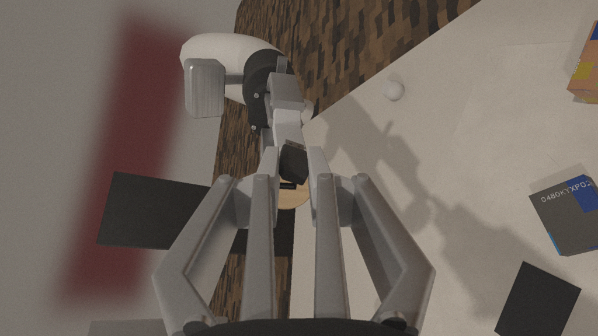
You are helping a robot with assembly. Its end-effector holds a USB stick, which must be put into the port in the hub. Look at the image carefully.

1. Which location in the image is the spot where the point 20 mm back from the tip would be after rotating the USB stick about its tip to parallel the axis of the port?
(298, 157)

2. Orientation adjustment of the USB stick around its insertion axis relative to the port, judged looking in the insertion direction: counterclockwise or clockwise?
counterclockwise

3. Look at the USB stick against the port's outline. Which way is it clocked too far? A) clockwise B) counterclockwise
A

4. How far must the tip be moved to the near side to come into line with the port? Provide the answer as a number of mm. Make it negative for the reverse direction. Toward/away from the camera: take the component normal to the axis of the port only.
-27

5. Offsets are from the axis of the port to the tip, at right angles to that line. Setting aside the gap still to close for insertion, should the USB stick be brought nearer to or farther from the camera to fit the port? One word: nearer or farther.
farther

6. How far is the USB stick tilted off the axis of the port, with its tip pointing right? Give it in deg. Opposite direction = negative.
8

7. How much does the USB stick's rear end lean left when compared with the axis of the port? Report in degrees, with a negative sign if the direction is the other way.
8

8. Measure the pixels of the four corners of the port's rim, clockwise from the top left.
(278, 182), (297, 183), (296, 189), (277, 188)

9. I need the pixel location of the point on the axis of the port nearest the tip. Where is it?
(287, 186)

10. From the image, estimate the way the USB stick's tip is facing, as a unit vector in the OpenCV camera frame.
[-0.02, -0.43, 0.90]

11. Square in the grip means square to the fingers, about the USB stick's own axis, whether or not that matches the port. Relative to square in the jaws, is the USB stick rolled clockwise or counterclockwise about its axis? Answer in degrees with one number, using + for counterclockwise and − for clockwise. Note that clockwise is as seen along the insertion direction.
-20

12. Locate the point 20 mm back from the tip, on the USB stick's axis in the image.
(293, 157)

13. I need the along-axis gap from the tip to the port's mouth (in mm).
1

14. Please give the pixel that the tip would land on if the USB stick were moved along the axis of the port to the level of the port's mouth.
(293, 144)

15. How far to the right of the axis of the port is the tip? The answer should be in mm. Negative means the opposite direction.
12

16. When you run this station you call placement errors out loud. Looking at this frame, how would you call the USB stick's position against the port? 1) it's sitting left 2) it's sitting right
2

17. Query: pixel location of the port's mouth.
(287, 186)

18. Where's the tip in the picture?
(293, 145)
